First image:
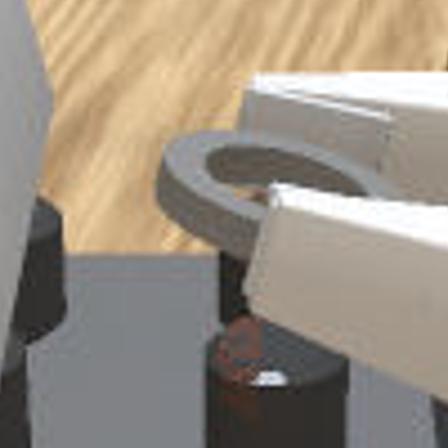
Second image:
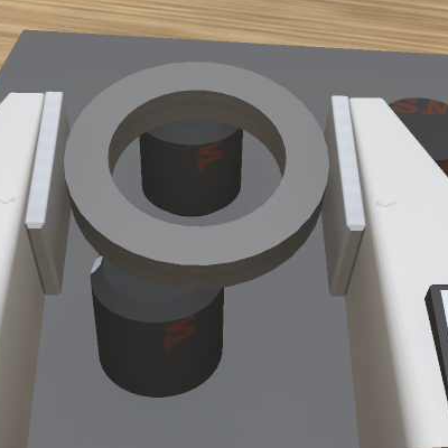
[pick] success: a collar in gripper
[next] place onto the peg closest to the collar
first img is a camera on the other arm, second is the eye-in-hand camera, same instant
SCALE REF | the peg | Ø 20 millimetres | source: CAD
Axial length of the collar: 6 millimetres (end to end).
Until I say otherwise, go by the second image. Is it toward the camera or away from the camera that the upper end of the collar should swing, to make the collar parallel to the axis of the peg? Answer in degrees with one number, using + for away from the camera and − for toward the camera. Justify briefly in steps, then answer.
Lower end at [197, 181]
10 mm back along its center line: [197, 133]
If it were straight, that would be at [197, 120]
The difference has a component of 10.7 px toward the camera
At about 4.33 px/mm, that's 10.7 / 4.33 = 2.5 mm
Its upper end leans asin(2.5 / 10) = 14° that way, so its lower end points away from the camera
=> 14

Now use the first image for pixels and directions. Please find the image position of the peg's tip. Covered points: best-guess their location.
[277, 338]

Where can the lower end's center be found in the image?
[277, 219]

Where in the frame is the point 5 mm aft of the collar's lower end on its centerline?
[286, 186]

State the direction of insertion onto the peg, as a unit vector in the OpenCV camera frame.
[-0.07, 0.92, 0.39]

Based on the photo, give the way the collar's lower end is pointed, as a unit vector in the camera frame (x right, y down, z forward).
[-0.31, 0.90, 0.30]

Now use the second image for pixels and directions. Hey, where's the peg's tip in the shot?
[157, 263]

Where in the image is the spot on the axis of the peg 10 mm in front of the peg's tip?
[155, 211]

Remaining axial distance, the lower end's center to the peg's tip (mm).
15.6 mm

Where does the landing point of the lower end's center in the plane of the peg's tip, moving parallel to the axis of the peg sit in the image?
[197, 265]

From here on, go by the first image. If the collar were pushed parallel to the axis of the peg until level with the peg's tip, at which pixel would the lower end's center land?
[276, 319]
